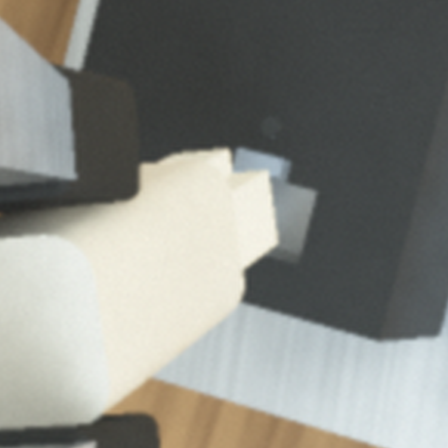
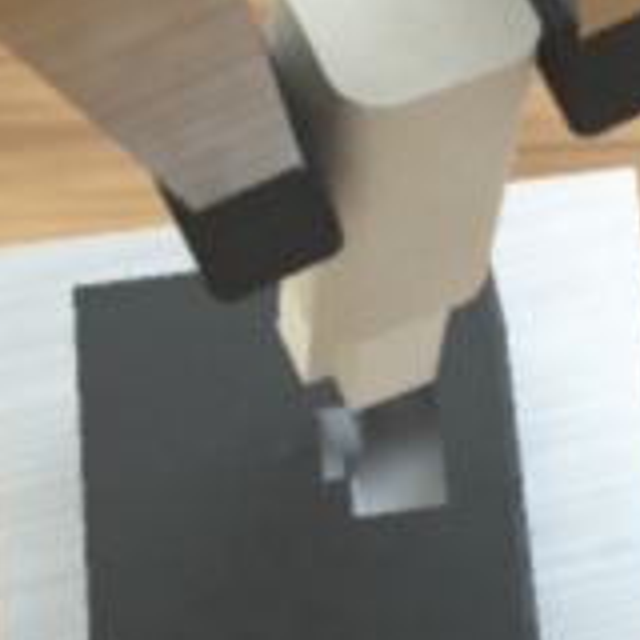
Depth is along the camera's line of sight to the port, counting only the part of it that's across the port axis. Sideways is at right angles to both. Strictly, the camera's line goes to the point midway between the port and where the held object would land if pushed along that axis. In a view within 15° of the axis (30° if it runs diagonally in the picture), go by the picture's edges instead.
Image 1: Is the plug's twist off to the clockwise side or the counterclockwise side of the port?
counterclockwise
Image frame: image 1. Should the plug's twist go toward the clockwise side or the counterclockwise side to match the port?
clockwise
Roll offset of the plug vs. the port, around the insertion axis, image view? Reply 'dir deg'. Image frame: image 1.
ccw 19
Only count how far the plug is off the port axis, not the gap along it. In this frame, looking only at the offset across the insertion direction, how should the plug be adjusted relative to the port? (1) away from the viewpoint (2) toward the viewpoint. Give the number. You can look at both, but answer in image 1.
1
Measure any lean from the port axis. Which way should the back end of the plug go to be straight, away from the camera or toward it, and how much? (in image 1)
Away from the camera, 5 degrees.
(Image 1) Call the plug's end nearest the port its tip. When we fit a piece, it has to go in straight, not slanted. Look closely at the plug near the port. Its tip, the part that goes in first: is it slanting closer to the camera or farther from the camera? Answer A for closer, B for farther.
B
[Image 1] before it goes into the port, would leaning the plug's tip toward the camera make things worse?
no
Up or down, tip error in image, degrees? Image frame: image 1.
Up 12°
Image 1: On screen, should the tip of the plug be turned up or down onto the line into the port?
down
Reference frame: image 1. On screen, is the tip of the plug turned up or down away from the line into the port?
up
